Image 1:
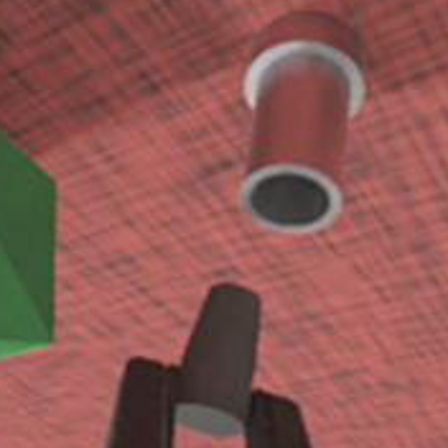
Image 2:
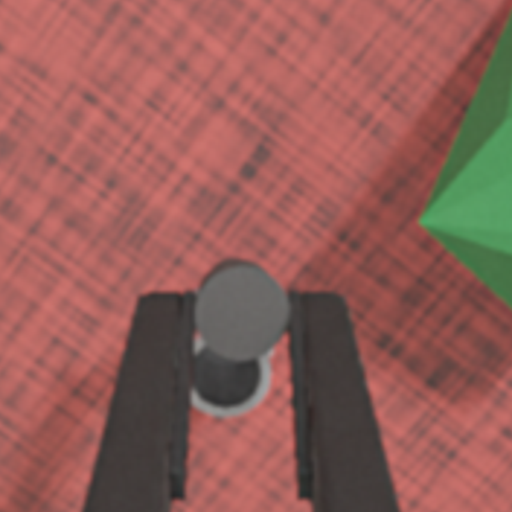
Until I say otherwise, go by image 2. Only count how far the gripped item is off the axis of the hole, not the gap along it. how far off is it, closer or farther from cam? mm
closer, 18.0 mm

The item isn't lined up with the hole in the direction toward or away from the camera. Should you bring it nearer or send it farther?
Farther

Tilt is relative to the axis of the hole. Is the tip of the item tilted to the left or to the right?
The tip is tilted to the left.

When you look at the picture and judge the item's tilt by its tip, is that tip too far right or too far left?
The tip is too far left.

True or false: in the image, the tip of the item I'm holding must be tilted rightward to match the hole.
True

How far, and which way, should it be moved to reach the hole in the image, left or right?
0.8 mm left

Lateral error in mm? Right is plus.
0.8 mm

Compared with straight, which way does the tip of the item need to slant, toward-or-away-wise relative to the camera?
Toward the camera
